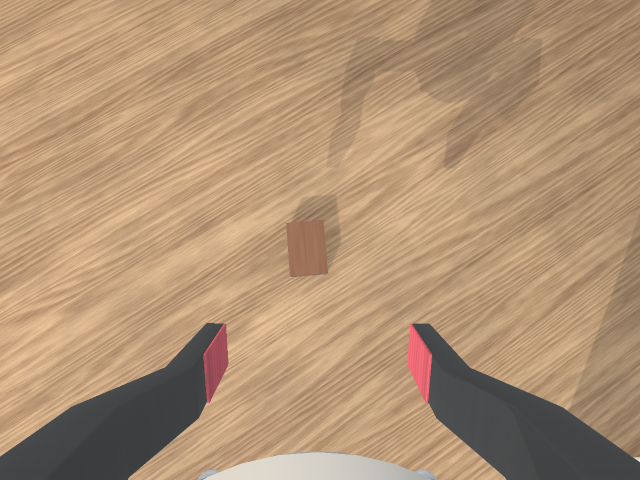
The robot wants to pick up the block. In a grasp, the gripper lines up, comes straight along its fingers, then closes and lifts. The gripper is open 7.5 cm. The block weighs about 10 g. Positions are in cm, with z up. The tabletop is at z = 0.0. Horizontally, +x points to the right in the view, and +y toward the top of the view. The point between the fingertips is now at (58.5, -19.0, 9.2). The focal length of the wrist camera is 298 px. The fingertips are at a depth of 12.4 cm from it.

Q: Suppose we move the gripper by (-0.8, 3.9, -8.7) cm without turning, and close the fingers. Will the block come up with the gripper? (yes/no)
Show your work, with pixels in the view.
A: Open fingertips: (255, 264) and (359, 264)
Their height above the table: 0.5 cm
Way in: clear.
The fingers overlap it by 1.5 cm from their tips.
Width at the pads: 2.6 cm
Once gripped, the pads press on it head-on.
Weight: about 10 g
Center of mass: (307, 249)
The pads can hold that.
Answer: yes

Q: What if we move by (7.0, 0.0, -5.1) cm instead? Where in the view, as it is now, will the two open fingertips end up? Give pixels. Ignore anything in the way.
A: (373, 327) and (501, 327)

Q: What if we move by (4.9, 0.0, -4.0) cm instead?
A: (338, 330) and (475, 330)

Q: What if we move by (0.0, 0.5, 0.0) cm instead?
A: (228, 332) and (407, 333)
